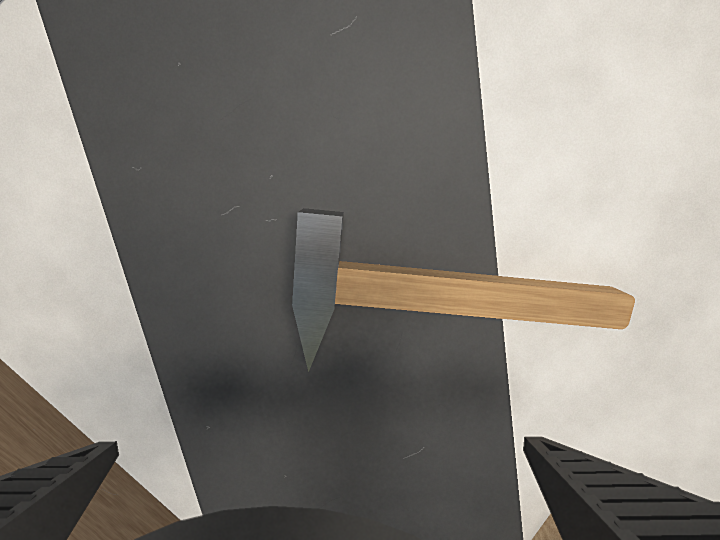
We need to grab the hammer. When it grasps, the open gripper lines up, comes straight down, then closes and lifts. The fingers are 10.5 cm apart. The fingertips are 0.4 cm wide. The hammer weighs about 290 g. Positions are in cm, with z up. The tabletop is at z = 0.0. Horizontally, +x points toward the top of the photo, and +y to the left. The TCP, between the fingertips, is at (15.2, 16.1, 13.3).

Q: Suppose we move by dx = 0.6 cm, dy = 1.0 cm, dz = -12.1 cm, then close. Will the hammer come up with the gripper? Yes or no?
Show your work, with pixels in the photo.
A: Open fingertips: (225, 291) and (417, 289)
Their height above the table: 1.2 cm
Way in: a finger hits the hammer at (426, 295).
Answer: No

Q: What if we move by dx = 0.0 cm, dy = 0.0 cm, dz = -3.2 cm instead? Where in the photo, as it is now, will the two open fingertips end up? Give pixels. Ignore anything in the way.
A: (172, 384) and (485, 381)

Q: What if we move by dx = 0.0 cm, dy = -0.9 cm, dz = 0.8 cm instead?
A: (135, 468) and (571, 463)
